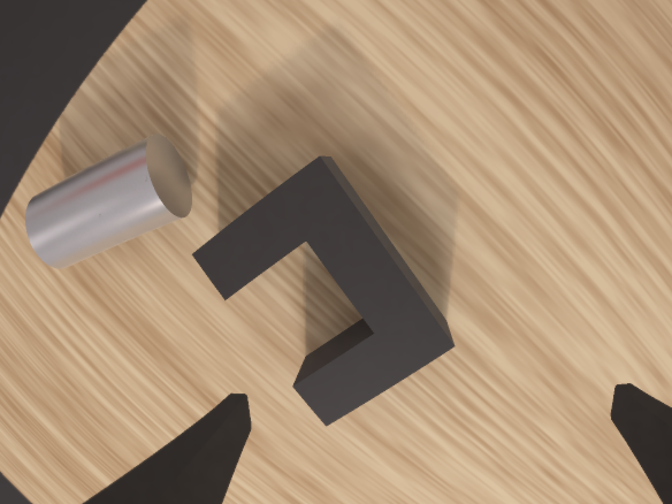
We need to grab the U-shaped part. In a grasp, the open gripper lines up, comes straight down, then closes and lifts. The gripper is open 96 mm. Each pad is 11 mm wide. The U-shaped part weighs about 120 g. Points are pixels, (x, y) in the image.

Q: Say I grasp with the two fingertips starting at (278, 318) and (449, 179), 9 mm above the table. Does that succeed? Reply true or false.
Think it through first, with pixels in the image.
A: Way in: clear.
The fingers overlap it by 24 mm from their tips.
Width at the pads: 23 mm
Once gripped, the pads press on it head-on.
Weight: about 120 g
Center of mass: (336, 283), 15 mm horizontally from the middle of where it's gripped
The pads can hold that.
Answer: true
